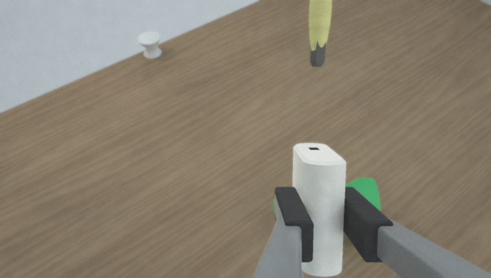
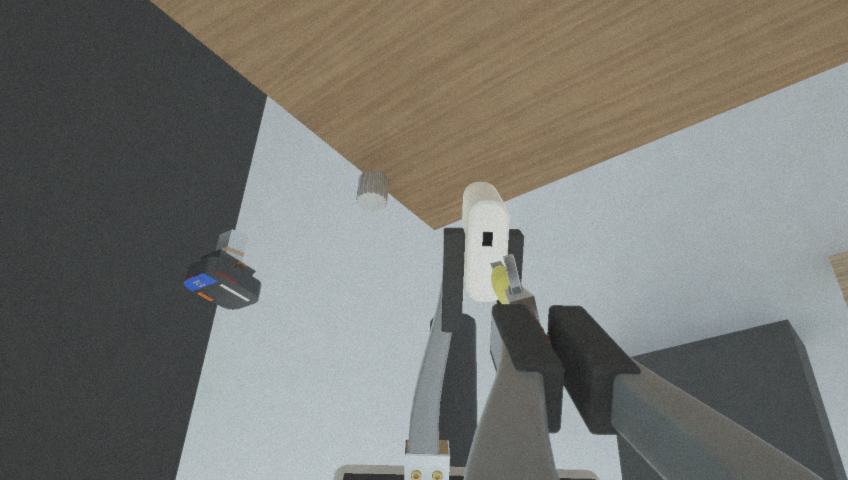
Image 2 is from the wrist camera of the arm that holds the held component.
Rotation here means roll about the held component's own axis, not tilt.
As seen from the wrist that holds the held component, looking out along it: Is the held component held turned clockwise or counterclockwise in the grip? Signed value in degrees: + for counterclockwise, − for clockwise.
16
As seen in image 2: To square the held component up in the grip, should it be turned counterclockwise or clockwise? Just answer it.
clockwise
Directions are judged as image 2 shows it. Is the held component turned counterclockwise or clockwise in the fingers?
counterclockwise
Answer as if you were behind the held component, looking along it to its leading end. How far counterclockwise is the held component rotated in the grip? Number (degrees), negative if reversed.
16
